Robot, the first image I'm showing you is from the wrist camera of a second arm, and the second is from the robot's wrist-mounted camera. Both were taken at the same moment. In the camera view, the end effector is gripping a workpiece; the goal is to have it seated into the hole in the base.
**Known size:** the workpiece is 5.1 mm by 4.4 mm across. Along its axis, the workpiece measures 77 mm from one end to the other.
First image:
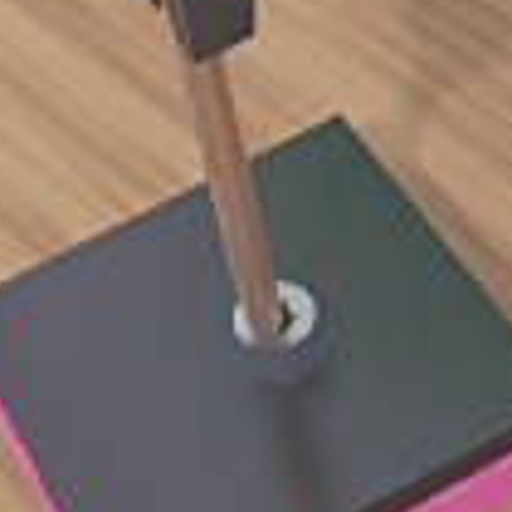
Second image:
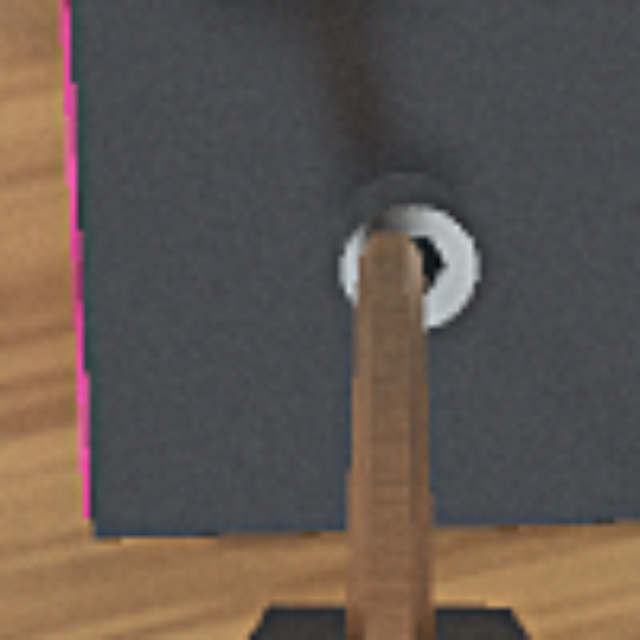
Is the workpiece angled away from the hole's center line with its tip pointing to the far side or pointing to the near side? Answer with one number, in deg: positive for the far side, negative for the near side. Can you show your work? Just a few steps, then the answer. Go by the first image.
Tip at [264, 321]
30 mm back along its center line: [227, 171]
If it were straight, that would be at [224, 159]
The difference has a component of 11.5 px to the near side
At about 6.47 px/mm, that's 11.5 / 6.47 = 1.8 mm
Its rear end leans asin(1.8 / 30) = 3° that way, so its tip points to the far side
So: +3
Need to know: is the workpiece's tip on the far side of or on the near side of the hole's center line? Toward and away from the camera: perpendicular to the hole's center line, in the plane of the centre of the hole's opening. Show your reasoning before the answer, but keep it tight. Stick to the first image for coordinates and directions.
The first image: tip at [264, 321], hole at [274, 315]
The second image: tip at [390, 257], hole at [409, 269]
Let g be the gap along the axis, d the offset away from the first image's camera, and s the offset to the right in the first image
s ≈ -1.3 mm
In the first image it looks -0.4 mm out along the axis: 0.63 g + 0.78 d = -0.4
In the second image it looks -1.3 mm across the axis (right is positive): 0.91 d - 0.41 s = -1.3
Solving: g = 1.9 mm, d = -2.0 mm
So: Near side
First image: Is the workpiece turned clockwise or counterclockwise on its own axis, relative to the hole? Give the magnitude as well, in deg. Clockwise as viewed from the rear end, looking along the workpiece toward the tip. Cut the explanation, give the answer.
Clockwise, 1°
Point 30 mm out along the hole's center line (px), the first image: [234, 155]
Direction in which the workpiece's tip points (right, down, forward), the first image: [0.14, 0.65, 0.74]
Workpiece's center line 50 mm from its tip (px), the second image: [389, 594]
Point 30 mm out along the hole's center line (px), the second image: [438, 453]
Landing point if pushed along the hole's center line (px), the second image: [389, 247]
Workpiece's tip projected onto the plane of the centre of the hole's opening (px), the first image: [267, 331]
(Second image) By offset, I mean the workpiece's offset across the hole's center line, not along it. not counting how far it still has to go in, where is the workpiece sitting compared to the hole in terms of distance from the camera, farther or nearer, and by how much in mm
nearer, 2.0 mm
